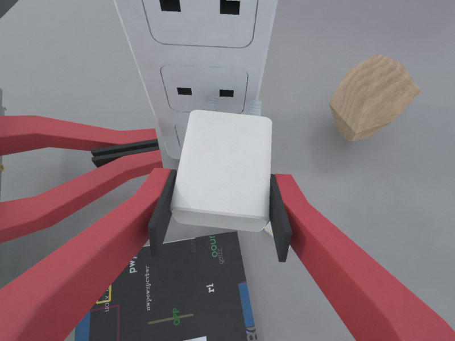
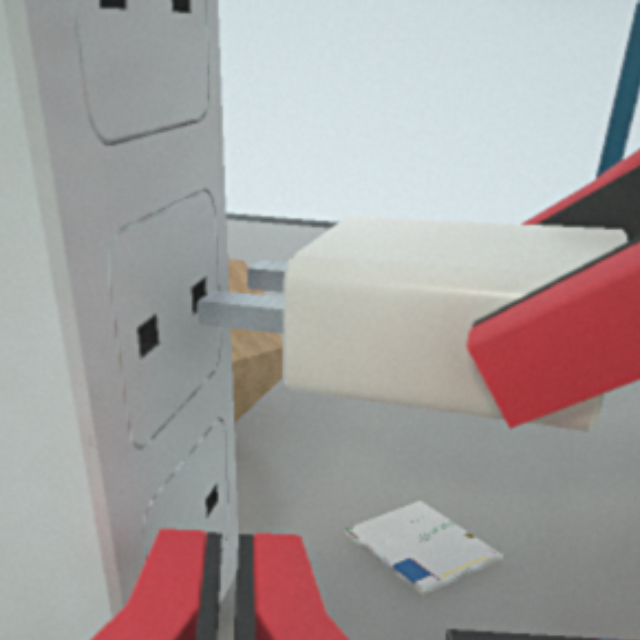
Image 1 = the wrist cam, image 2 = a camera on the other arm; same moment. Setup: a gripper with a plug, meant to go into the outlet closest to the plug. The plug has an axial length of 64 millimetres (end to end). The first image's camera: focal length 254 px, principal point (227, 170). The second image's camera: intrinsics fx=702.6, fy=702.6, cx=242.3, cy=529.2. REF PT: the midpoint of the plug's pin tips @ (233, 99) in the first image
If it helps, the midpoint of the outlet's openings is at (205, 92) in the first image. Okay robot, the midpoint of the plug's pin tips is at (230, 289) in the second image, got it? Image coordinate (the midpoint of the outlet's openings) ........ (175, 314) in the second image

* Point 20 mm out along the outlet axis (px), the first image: (202, 123)
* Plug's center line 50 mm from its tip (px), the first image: (222, 189)
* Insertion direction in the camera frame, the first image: [0.03, -0.89, 0.45]
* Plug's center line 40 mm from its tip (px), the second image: (451, 310)
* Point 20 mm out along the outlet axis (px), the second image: (289, 323)
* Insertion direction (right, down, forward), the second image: [-0.95, -0.16, 0.28]
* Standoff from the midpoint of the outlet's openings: 4.6 mm
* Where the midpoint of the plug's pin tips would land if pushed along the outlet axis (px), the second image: (206, 288)
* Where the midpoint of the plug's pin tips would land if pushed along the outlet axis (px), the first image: (233, 93)
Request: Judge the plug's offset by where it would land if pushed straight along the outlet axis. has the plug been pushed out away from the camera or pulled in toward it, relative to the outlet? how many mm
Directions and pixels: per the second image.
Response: pushed out away from the camera, 14.0 mm
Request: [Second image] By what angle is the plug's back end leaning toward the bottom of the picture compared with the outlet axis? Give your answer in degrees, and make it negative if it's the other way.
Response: +1
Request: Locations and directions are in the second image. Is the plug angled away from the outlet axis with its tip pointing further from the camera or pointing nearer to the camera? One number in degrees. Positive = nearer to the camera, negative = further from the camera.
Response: -4
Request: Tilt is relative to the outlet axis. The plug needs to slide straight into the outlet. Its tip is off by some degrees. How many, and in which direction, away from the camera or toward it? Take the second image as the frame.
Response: 4 degrees, away from the camera.
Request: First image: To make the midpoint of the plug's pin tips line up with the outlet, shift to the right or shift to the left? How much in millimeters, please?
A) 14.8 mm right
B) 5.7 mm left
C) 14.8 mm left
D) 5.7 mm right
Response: C
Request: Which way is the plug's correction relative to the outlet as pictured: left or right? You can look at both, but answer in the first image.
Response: Left
